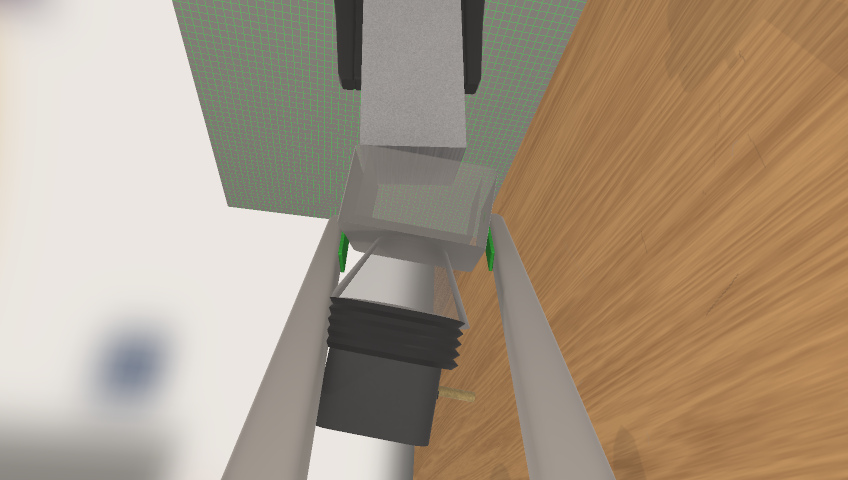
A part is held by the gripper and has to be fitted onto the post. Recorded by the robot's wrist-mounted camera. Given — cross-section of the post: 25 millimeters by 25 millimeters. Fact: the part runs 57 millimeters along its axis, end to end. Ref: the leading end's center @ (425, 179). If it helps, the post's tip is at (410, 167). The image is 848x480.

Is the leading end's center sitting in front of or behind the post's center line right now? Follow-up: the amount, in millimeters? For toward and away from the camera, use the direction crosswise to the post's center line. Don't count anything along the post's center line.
In front, 5.0 mm
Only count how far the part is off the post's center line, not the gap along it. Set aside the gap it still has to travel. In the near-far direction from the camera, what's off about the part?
It's too near the camera.
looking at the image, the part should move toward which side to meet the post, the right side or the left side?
the left side
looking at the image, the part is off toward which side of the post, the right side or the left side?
the right side
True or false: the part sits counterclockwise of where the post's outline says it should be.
True.
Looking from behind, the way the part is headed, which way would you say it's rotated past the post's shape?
Counterclockwise.
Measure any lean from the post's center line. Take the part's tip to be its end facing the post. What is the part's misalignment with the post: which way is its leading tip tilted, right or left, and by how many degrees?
Right, 11 degrees
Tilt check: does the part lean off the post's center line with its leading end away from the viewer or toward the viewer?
Toward
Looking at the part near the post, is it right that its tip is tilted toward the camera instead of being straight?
Yes
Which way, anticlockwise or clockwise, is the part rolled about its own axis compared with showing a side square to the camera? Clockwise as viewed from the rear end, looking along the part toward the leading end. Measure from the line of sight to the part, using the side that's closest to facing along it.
Anticlockwise
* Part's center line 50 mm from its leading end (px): (384, 389)
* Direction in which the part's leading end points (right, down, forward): [0.18, -0.95, 0.24]
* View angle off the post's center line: 67 degrees
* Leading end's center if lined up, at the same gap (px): (410, 187)
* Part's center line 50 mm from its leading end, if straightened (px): (428, 393)
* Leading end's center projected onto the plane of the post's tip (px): (425, 159)
